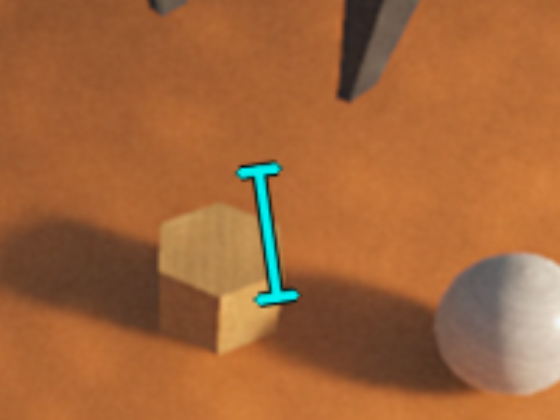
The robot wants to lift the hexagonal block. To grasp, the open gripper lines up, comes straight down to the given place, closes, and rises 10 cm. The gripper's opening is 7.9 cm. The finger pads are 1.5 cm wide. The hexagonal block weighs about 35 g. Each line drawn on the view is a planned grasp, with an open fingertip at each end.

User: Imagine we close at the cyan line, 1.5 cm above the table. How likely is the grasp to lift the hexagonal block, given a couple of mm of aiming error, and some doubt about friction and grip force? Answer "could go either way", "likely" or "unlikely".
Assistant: unlikely
